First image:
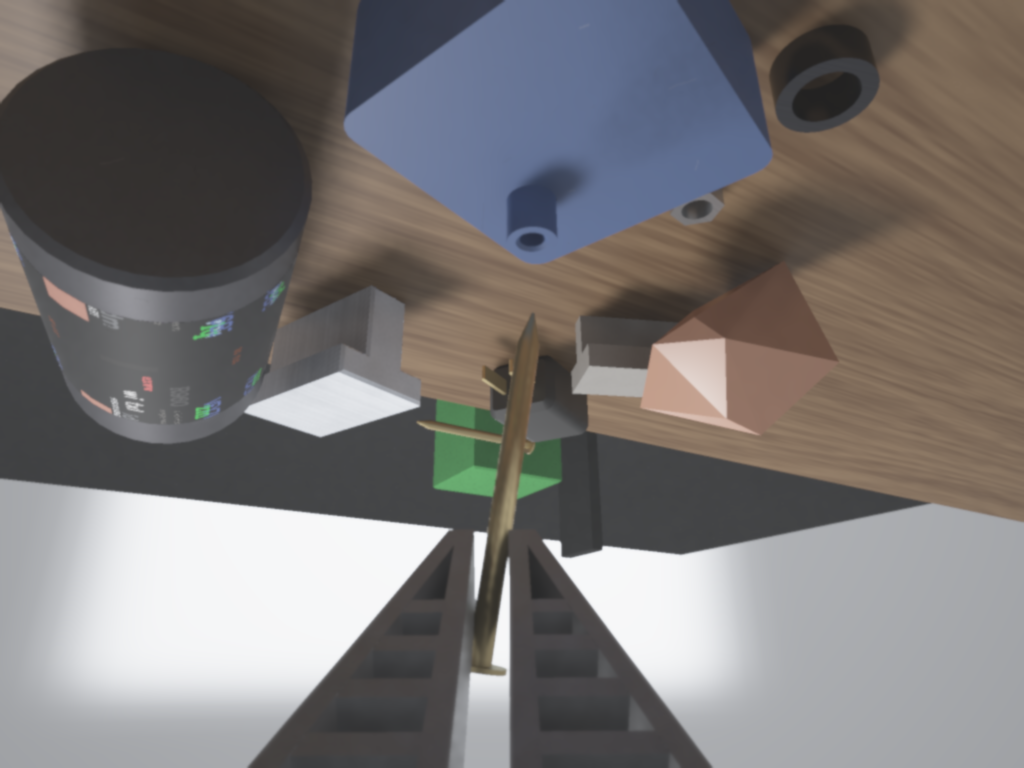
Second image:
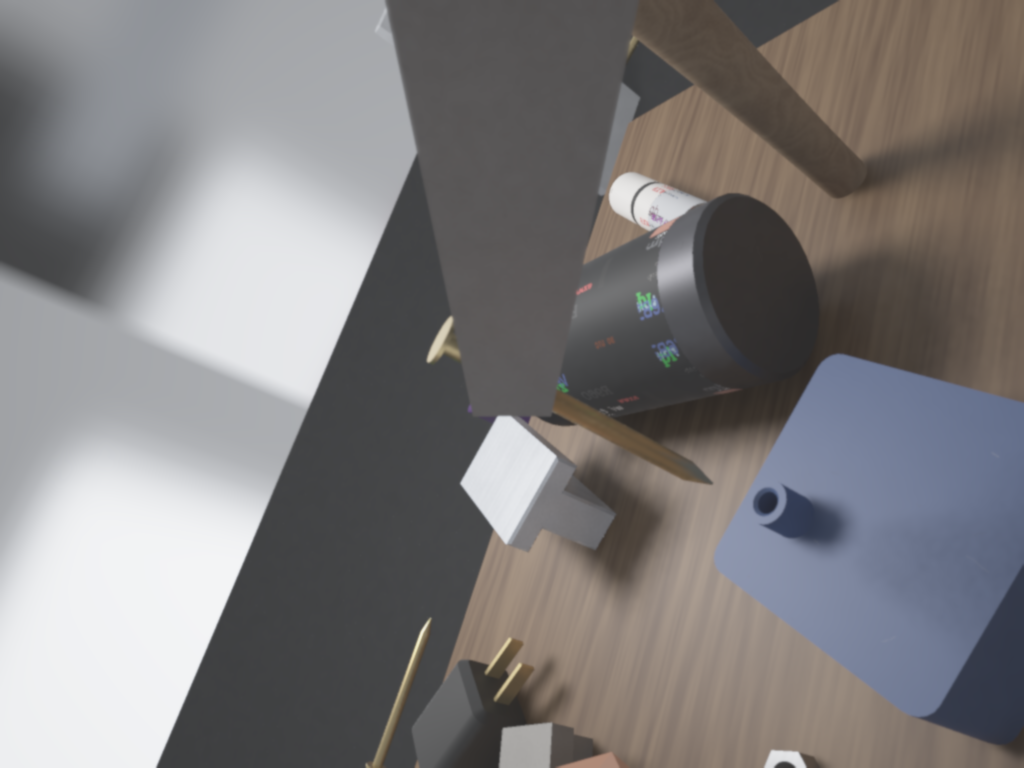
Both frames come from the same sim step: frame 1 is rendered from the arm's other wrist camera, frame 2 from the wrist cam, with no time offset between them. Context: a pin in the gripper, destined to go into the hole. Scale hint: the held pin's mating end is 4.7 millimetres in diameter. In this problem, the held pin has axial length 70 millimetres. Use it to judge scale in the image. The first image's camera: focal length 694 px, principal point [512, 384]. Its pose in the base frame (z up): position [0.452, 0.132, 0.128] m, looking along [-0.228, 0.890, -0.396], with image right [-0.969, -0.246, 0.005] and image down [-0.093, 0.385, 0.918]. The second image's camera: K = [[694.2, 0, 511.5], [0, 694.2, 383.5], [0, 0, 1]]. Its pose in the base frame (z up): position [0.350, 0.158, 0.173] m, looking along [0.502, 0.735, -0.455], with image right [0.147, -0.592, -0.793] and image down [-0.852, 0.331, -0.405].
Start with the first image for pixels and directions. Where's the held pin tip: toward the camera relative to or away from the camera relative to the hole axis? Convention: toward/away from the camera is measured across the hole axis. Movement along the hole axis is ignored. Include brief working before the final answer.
The first image: leading end at [533, 313], hole at [532, 242]
The second image: leading end at [712, 483], hole at [765, 501]
Let g be the gap along the axis, d the offset away from the first image's camera, and s the offset to the right in the first image
s ≈ -0.1 mm
In the first image it looks 14.4 mm out along the axis: 0.82 g + 0.57 d = 14.4
In the second image it looks 2.0 mm across the axis (down is positive): 0.79 d + 0.62 s = 2.0
Solving: g = 15.7 mm, d = 2.6 mm
=> away
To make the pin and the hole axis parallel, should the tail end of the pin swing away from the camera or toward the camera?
toward
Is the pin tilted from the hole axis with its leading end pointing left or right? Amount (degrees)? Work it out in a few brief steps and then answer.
Leading end at [533, 313]
50 mm back along its center line: [495, 558]
If it were straight, that would be at [537, 558]
The difference has a component of 43.4 px left
At about 5.45 px/mm, that's 43.4 / 5.45 = 8.0 mm
Its tail end leans asin(8.0 / 50) = 9° that way, so its leading end points right
=> right, 9°
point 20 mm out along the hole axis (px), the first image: [533, 325]
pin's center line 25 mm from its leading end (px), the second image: [622, 436]
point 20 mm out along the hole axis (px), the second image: [708, 471]
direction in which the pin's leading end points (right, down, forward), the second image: [0.85, 0.45, 0.27]
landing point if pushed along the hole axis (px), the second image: [756, 506]
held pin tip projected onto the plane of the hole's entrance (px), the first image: [531, 249]
